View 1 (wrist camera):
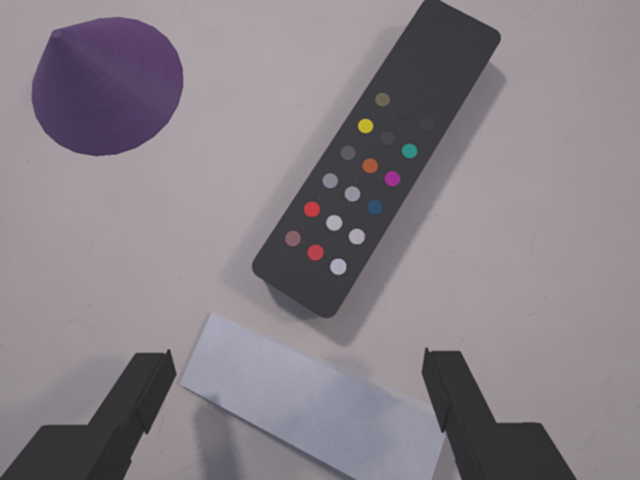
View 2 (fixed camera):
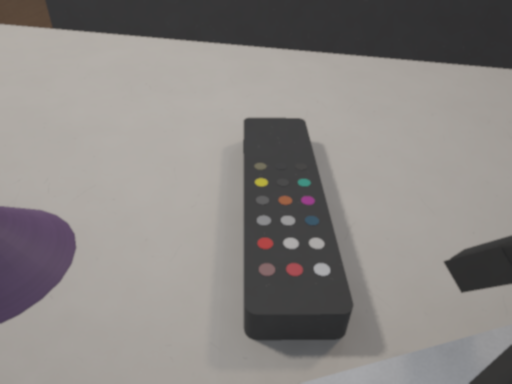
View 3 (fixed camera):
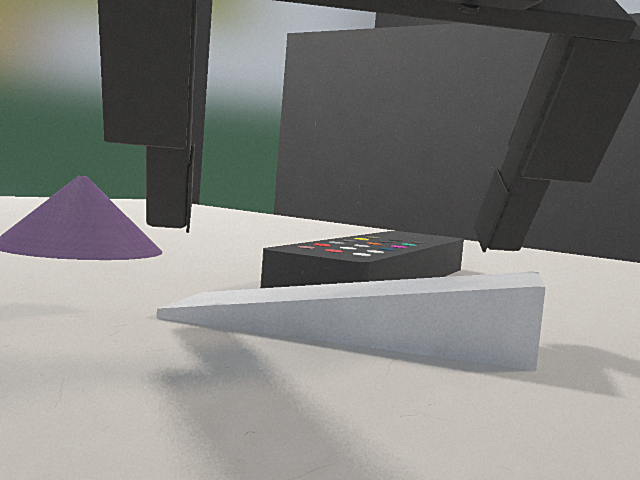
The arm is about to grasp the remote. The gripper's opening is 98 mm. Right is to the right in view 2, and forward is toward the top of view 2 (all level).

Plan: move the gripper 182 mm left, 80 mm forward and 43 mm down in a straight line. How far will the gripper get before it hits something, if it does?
About 46 mm
